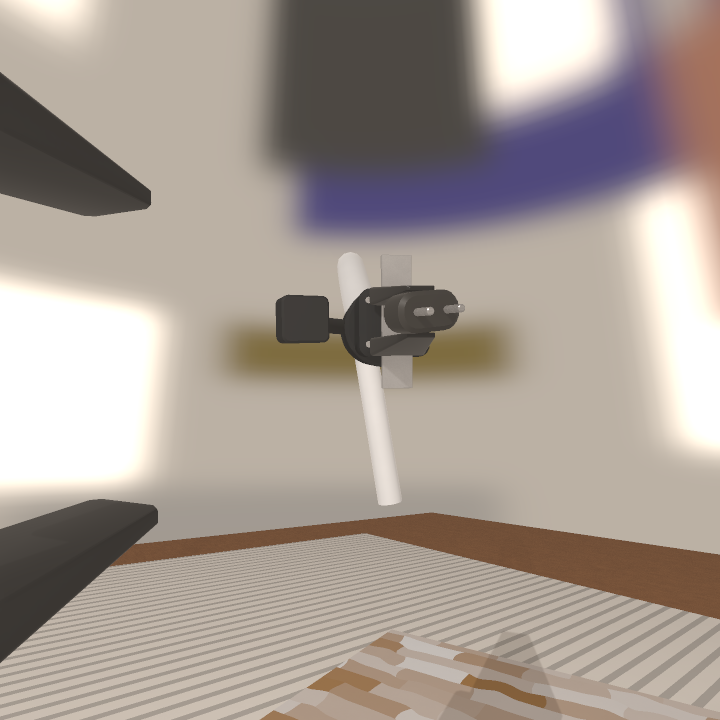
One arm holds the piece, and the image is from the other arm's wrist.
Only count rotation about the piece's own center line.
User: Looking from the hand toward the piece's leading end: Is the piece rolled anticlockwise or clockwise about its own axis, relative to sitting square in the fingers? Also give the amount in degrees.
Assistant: Clockwise, 6°

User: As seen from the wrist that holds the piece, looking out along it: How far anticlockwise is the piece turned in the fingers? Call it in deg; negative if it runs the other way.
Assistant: -6

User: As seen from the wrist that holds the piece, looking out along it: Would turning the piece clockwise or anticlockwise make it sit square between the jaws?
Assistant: Anticlockwise
